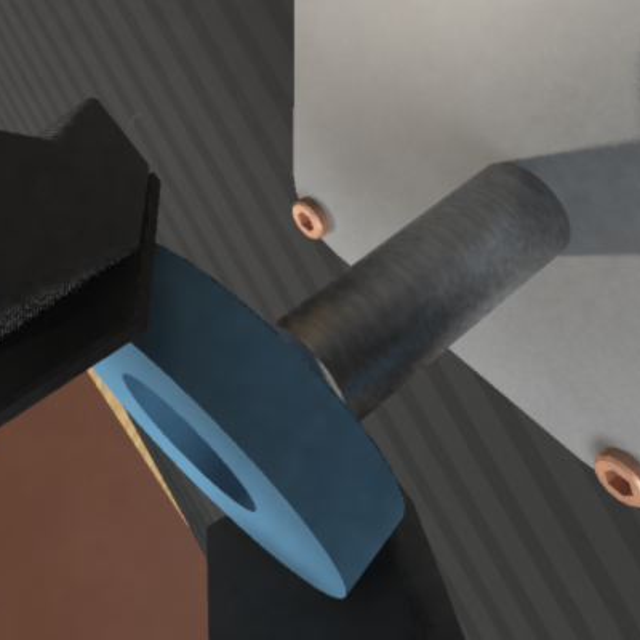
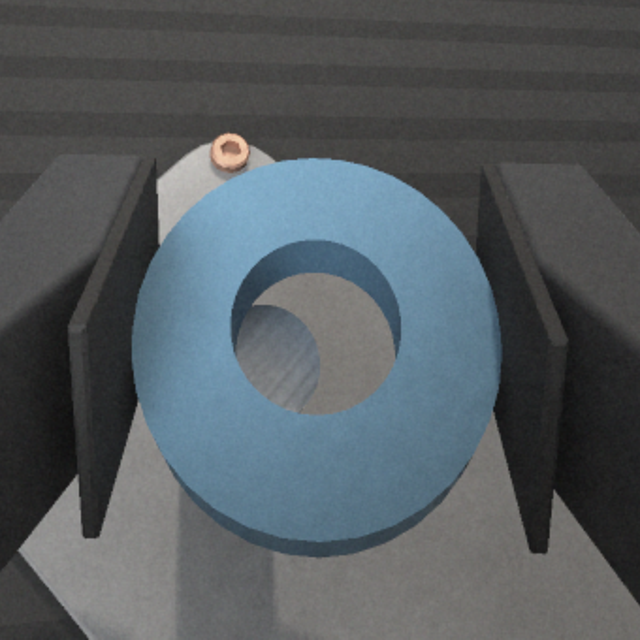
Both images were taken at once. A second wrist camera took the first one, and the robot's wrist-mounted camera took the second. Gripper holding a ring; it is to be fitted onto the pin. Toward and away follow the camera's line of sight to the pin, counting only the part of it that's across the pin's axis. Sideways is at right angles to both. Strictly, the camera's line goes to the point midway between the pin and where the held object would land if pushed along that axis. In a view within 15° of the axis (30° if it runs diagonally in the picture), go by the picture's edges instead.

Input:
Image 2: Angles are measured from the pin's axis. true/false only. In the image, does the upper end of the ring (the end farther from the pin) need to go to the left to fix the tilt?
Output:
false
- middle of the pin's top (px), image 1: (304, 379)
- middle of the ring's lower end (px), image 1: (245, 373)
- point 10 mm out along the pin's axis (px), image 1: (227, 440)
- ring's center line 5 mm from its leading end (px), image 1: (211, 413)
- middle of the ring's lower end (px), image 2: (315, 350)
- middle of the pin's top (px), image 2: (266, 360)
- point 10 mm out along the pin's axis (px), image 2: (283, 328)
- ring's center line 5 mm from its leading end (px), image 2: (315, 333)
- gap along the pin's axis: 5 mm
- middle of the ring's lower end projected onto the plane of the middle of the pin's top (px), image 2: (304, 367)
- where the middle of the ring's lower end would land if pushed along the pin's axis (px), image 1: (287, 342)
